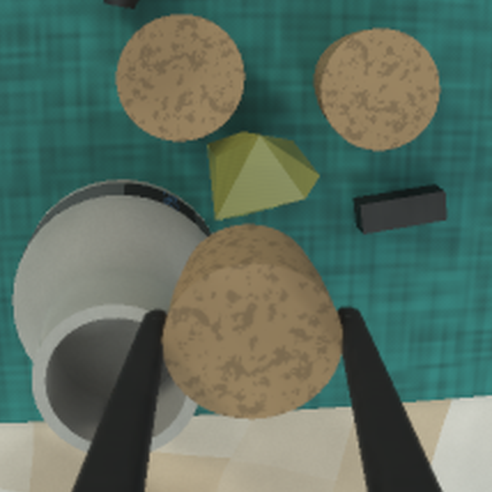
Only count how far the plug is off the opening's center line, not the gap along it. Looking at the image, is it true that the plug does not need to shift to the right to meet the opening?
Yes
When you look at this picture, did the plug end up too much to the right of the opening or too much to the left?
right
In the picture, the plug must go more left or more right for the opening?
More left
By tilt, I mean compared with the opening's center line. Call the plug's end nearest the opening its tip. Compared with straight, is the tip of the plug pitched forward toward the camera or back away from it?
The tip is pitched forward toward the camera.
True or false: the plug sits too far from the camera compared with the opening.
False
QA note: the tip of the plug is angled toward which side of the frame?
Right
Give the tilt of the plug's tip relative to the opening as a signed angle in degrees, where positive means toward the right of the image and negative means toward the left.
+5°
